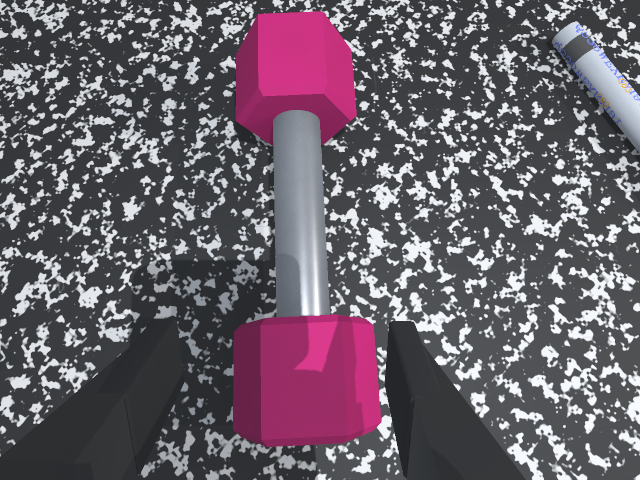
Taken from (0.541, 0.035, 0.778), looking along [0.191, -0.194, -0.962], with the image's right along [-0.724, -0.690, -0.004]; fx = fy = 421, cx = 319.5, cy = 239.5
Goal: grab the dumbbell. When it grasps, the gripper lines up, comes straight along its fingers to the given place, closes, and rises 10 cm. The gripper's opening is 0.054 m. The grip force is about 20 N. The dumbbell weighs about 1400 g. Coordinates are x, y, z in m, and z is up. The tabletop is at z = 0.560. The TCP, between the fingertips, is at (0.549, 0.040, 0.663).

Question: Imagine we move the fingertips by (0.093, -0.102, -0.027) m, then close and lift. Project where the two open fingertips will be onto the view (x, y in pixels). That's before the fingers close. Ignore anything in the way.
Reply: (238, 9) and (369, 10)

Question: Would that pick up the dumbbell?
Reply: No.
